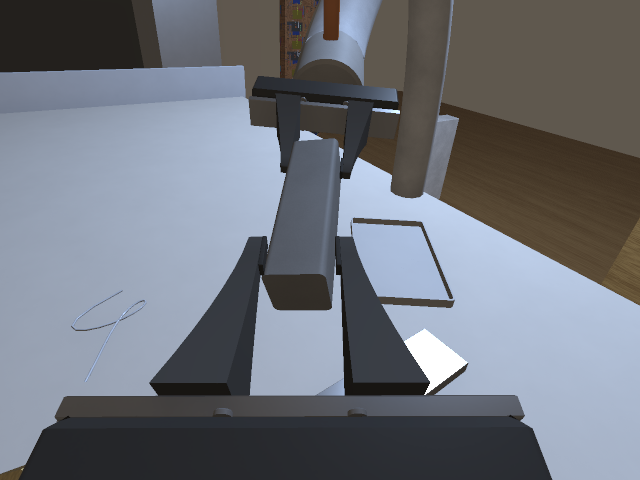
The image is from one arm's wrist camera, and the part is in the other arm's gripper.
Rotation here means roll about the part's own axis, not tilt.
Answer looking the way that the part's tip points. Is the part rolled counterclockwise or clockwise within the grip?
clockwise
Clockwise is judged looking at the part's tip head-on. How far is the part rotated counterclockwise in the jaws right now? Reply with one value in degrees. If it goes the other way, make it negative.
11
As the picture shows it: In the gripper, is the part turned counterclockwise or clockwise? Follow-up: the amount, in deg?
counterclockwise, 11°
